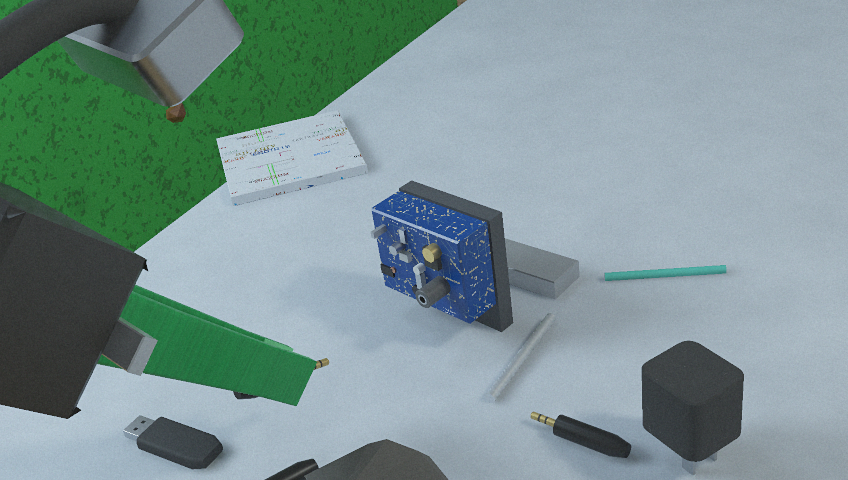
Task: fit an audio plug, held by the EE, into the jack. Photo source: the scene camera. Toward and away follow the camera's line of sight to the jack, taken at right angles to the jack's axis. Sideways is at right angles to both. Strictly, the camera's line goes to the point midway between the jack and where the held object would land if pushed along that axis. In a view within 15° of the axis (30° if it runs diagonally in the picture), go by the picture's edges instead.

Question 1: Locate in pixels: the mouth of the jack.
(422, 299)
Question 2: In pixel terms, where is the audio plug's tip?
(327, 361)
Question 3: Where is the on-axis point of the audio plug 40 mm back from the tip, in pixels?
(253, 386)
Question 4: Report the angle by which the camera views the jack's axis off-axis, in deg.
57 degrees
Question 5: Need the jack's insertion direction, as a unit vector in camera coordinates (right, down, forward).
[0.68, -0.46, 0.57]
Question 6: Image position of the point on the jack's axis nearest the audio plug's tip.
(331, 365)
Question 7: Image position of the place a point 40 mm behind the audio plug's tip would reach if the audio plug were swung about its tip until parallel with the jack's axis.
(259, 410)
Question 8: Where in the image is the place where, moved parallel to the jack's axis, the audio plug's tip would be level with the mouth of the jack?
(418, 295)
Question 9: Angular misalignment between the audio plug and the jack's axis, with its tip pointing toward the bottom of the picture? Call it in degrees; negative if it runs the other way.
14
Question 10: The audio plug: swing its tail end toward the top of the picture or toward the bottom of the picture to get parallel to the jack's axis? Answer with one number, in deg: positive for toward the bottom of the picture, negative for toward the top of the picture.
14
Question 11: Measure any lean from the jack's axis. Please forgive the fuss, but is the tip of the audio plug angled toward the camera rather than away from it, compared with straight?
No
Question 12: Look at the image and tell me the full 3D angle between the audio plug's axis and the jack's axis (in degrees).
16 degrees
